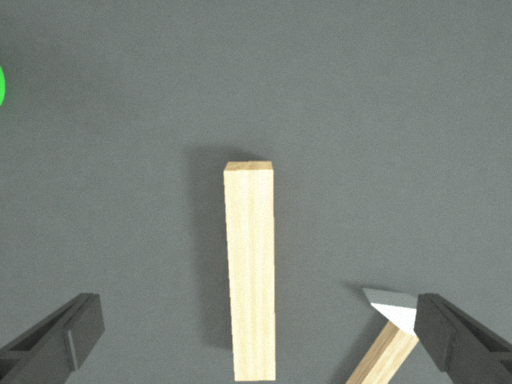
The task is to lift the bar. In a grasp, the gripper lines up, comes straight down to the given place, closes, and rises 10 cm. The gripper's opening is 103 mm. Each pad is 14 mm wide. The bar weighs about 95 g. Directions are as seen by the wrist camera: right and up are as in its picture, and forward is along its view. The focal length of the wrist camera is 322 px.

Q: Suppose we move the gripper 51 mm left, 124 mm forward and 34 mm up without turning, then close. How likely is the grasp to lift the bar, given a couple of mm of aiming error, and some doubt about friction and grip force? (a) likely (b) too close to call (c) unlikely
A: c
